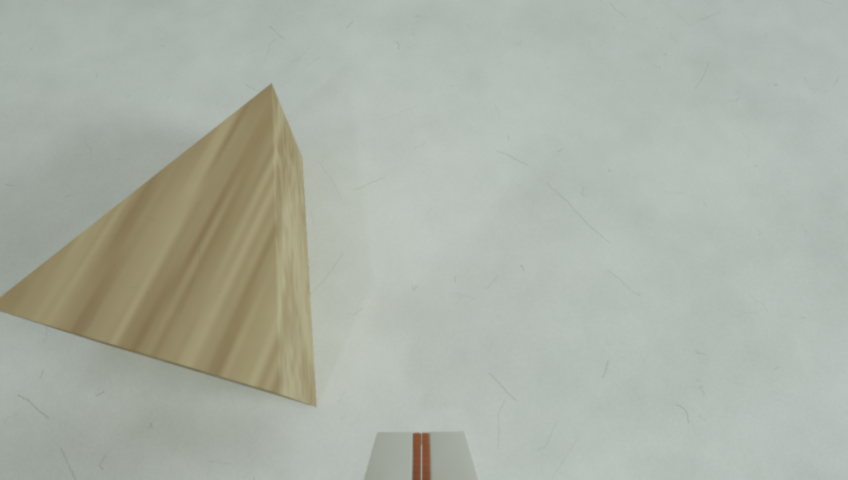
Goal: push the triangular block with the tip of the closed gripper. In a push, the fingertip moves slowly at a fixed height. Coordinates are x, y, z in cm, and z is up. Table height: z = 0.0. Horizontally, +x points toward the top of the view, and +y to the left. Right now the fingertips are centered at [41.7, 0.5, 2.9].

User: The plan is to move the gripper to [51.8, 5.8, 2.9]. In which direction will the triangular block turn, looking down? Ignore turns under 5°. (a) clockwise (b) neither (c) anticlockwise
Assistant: c

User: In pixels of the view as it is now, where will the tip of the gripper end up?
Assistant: [259, 120]

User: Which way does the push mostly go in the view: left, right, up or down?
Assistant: up

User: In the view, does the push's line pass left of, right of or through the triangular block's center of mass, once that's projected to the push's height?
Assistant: Right of it
